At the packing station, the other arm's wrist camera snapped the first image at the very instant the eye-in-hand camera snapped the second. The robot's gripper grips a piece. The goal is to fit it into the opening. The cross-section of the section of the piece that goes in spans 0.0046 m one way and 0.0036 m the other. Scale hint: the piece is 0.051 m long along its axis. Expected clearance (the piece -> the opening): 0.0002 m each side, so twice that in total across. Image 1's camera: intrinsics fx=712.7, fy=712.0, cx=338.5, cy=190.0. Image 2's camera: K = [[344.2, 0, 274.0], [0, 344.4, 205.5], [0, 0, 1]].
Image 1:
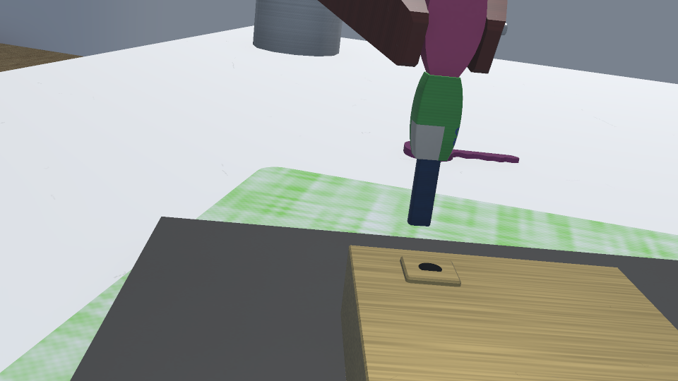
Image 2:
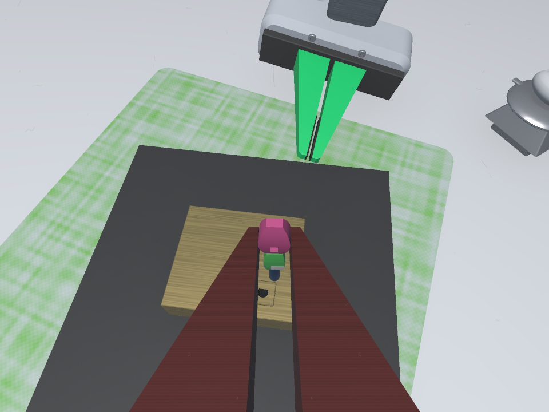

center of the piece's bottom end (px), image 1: (418, 223)
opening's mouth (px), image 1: (430, 267)
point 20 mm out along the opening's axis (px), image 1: (445, 176)
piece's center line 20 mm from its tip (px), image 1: (434, 124)
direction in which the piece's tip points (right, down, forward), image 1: [-0.11, 0.94, 0.31]
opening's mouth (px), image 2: (262, 292)
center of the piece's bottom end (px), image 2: (274, 276)
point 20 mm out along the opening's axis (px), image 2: (262, 277)
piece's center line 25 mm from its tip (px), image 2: (274, 254)
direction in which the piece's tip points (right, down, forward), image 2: [0.00, 0.51, 0.86]
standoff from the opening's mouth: 11 mm
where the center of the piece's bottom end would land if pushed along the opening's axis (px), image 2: (274, 284)
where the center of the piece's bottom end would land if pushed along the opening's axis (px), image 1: (410, 275)
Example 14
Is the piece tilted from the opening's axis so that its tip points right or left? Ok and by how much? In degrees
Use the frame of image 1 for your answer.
0 deg
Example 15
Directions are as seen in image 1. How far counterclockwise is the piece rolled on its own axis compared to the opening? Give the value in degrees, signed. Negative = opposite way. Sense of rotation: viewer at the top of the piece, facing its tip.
5
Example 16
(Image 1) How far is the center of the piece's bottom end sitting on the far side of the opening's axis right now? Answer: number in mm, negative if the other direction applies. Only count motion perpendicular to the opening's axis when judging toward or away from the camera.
-5
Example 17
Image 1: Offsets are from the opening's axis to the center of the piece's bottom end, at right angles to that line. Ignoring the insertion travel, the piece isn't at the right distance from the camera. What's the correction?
Move it farther from the camera.
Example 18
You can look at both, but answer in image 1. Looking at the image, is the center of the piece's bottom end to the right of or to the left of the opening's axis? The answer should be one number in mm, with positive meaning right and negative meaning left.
-4
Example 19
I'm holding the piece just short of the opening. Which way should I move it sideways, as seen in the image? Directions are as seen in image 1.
Right.
